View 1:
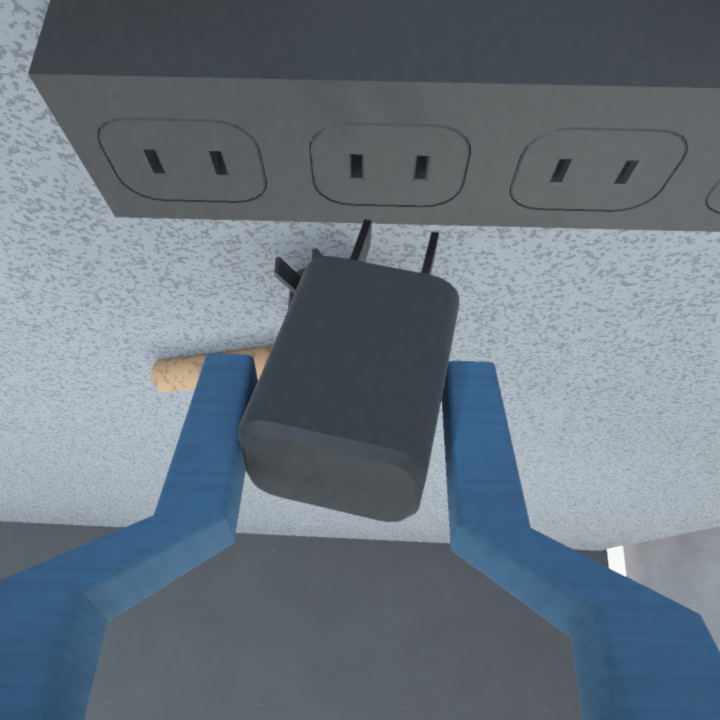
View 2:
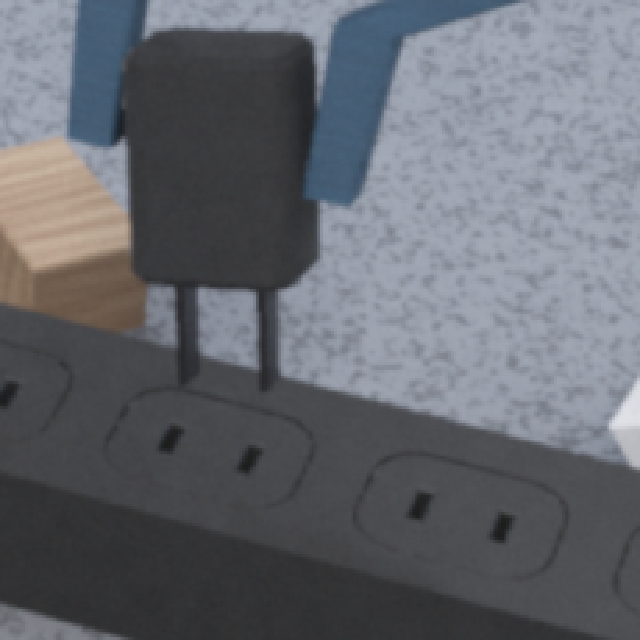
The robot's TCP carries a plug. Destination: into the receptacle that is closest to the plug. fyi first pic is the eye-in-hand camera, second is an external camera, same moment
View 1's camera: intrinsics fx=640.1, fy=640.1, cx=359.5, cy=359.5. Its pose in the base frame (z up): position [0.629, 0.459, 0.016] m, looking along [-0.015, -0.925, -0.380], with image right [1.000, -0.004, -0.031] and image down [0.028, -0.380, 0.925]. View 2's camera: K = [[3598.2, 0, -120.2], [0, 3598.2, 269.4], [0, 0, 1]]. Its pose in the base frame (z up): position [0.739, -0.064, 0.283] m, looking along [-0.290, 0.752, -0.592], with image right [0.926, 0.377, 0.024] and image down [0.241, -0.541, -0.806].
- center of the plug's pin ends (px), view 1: (400, 237)
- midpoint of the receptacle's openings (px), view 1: (388, 168)
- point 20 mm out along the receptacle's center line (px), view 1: (387, 257)
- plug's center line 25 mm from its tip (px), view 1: (371, 334)
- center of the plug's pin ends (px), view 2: (229, 383)
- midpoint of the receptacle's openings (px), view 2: (209, 447)
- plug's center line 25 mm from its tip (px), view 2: (224, 224)
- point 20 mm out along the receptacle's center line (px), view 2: (220, 344)
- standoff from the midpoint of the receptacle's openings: 15 mm
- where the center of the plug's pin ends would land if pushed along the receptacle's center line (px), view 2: (221, 457)
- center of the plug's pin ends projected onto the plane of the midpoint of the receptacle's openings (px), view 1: (401, 174)
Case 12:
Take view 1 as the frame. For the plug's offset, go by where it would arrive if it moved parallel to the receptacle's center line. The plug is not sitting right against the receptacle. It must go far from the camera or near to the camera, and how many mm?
Near to the camera, by 2 mm.
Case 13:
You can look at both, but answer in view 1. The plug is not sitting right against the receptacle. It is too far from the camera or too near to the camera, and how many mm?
Too far from the camera, by 2 mm.
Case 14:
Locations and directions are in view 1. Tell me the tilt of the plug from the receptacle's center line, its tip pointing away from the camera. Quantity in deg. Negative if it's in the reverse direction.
17
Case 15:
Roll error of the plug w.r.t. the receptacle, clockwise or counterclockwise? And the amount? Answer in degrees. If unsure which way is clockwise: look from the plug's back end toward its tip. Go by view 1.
0°
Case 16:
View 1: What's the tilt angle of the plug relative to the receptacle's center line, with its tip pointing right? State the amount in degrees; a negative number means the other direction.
11
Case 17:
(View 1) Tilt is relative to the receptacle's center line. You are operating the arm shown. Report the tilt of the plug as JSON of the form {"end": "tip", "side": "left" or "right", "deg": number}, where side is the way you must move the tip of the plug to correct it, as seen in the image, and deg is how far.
{"end": "tip", "side": "left", "deg": 11}
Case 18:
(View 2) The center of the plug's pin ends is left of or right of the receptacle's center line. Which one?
right
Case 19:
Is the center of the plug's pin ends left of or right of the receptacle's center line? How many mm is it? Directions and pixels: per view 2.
right, 2 mm
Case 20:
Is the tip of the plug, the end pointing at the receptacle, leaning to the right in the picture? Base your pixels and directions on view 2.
Yes
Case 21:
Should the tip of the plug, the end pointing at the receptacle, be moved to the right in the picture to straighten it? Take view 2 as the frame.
No
